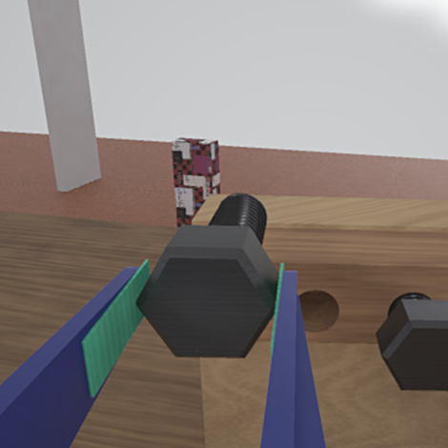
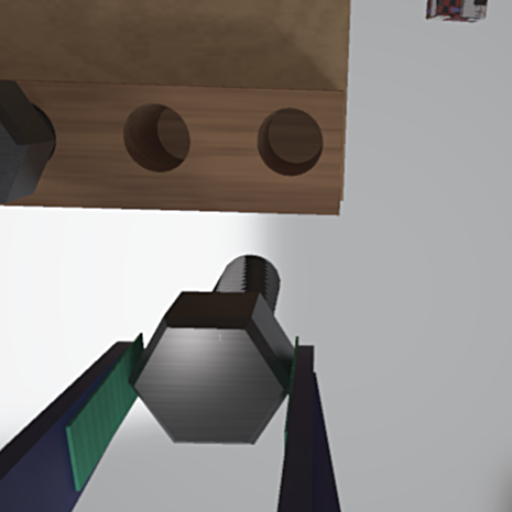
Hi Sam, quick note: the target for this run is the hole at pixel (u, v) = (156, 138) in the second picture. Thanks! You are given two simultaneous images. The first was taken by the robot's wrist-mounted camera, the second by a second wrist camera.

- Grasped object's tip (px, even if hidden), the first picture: (242, 216)
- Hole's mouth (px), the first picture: (315, 311)
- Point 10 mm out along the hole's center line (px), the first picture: (315, 324)
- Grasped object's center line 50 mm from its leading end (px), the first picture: (219, 274)
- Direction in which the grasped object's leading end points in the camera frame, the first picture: [-0.01, -0.34, 0.94]
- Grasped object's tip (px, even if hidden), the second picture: (251, 281)
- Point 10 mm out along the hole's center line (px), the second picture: (146, 141)
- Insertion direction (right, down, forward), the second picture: [-0.01, -0.34, 0.94]
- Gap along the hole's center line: 6 mm
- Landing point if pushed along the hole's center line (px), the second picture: (253, 275)
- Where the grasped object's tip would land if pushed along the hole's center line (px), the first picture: (244, 211)

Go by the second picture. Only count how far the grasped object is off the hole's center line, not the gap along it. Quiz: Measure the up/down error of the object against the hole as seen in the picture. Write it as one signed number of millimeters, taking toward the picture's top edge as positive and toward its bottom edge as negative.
-46 mm

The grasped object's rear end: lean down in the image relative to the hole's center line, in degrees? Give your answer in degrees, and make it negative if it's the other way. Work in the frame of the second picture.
0

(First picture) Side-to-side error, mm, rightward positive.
-34 mm

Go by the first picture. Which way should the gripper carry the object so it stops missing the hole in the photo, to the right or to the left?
It should carry it to the right.
